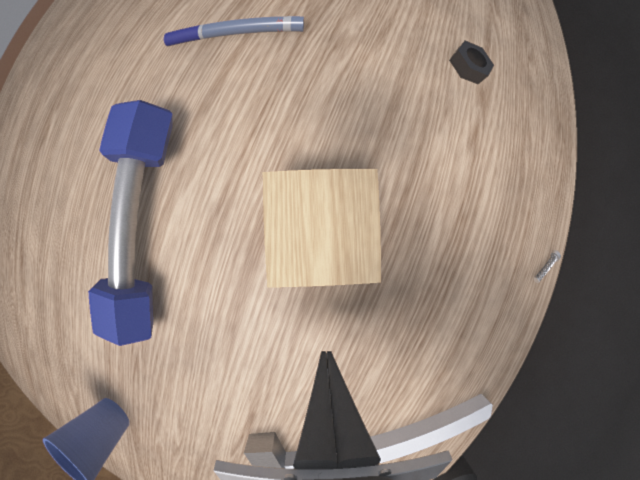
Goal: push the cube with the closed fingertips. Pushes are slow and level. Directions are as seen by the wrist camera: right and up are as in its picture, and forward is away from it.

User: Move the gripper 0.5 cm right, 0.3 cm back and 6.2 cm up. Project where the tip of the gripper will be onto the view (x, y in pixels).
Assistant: (334, 257)

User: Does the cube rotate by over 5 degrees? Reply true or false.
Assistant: true

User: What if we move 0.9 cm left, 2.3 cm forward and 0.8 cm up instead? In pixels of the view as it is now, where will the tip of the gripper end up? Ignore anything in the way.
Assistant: (312, 331)

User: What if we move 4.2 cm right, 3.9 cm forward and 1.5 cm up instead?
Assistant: (379, 314)
